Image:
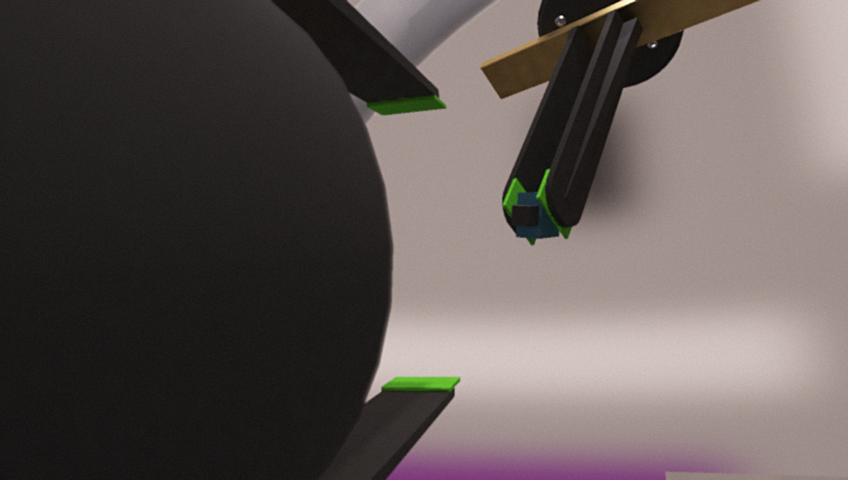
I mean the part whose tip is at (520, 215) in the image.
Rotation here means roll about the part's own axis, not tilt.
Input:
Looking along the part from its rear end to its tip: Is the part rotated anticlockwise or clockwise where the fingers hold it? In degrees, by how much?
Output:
14° anticlockwise
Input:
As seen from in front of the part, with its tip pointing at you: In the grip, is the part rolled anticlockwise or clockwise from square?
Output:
Clockwise
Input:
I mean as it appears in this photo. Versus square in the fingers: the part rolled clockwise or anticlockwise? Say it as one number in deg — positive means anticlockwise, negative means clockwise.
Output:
-14
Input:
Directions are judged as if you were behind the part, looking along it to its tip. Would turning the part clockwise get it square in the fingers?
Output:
Yes
